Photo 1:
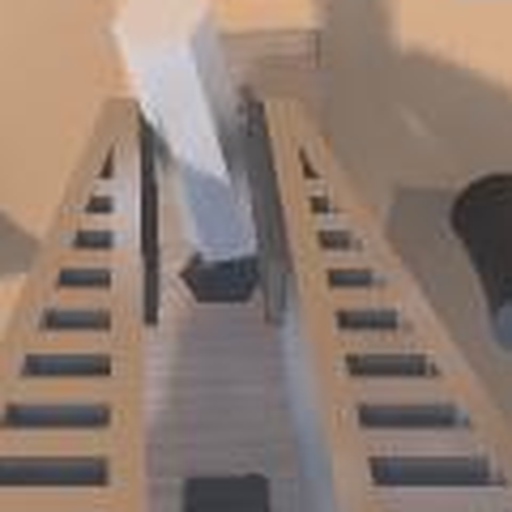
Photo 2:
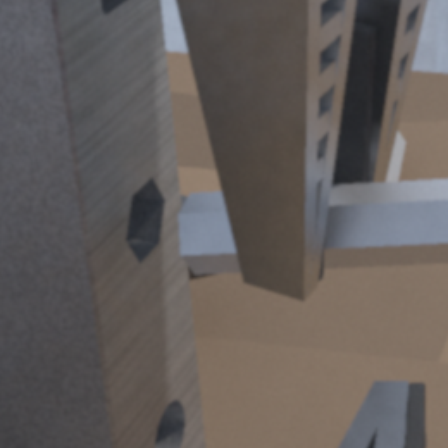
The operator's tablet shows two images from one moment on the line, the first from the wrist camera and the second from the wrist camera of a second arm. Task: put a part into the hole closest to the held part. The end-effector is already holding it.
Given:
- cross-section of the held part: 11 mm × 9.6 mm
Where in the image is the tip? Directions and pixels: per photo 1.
(227, 229)

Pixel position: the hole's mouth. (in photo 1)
(223, 272)

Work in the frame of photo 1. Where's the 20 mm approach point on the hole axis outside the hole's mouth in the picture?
(213, 157)

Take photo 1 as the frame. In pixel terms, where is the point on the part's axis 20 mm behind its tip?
(195, 126)

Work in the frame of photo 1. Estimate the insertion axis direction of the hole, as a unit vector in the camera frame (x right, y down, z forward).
[0.10, 0.83, 0.55]

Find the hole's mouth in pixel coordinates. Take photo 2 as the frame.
(146, 220)

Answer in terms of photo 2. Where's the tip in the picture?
(192, 233)

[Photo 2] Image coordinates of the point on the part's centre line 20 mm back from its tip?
(335, 226)

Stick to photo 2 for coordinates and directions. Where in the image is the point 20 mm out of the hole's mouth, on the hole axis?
(283, 239)

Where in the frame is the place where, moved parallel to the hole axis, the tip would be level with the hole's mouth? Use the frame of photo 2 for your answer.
(143, 226)

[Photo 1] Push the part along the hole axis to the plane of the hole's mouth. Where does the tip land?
(230, 269)

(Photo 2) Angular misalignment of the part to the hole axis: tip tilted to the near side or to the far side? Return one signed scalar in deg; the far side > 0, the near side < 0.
-2.3

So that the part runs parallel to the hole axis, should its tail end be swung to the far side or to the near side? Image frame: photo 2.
near side

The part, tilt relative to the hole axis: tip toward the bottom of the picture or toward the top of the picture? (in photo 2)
down

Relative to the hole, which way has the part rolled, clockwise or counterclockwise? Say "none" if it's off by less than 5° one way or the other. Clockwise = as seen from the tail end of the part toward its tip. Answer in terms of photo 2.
none
